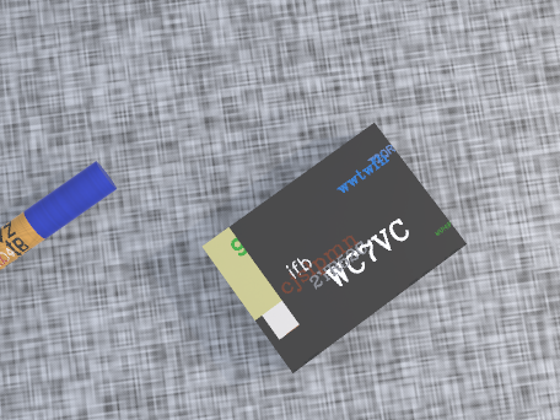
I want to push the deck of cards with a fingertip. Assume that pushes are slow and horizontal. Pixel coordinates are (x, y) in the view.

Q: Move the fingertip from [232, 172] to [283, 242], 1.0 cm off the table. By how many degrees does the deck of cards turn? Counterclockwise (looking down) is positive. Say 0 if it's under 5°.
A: 20
